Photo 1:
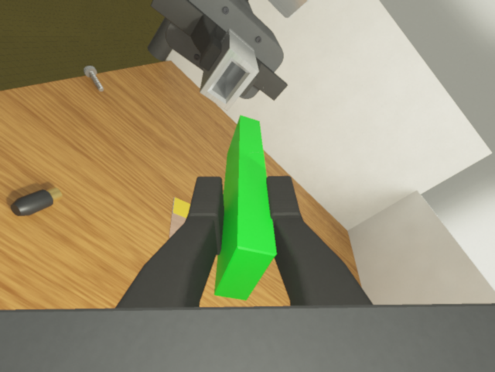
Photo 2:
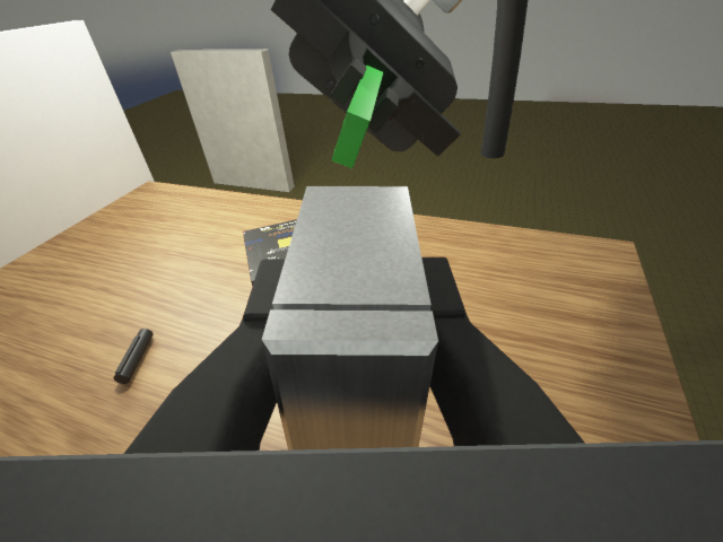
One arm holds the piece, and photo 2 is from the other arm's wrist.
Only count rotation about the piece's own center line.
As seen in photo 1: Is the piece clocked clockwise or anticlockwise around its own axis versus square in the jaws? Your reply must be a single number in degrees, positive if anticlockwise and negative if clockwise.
-19
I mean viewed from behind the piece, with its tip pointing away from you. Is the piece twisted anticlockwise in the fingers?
No
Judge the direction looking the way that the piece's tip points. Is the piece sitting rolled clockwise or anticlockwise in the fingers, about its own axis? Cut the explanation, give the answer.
Clockwise
